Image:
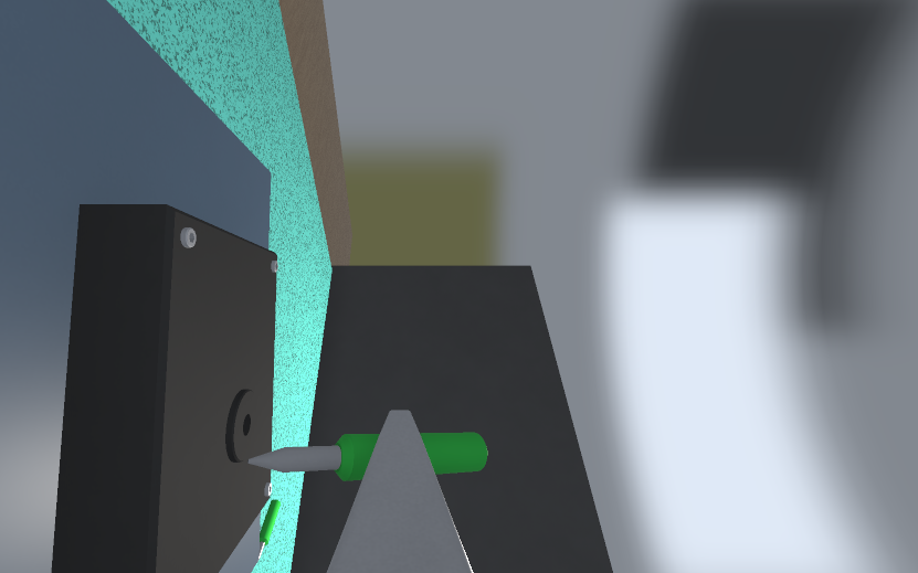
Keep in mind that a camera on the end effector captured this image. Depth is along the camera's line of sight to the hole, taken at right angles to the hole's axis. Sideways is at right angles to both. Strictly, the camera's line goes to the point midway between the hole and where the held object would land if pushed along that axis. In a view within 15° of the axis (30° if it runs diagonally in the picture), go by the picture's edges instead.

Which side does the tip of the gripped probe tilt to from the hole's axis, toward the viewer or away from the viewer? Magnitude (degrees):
31° toward
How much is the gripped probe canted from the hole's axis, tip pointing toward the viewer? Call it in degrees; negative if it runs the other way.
+31
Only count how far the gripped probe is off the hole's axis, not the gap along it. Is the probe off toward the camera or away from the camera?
toward the camera
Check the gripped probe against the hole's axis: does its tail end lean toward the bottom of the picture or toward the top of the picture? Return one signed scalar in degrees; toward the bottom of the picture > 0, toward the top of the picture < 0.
-1
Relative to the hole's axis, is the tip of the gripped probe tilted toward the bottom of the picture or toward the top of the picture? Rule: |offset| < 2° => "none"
none
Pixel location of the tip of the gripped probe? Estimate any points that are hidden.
(247, 461)
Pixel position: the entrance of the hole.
(246, 424)
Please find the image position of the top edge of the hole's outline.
(248, 413)
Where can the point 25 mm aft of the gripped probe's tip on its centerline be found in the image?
(351, 456)
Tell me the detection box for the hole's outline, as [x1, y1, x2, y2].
[243, 413, 250, 435]
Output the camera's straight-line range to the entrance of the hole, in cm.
12.6 cm
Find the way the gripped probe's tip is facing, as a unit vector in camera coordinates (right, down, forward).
[-0.85, -0.18, -0.49]
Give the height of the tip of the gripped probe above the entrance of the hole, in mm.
8.2
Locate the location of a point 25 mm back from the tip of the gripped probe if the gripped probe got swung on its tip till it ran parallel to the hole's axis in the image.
(361, 461)
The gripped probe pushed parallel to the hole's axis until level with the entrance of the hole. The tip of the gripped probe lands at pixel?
(210, 461)
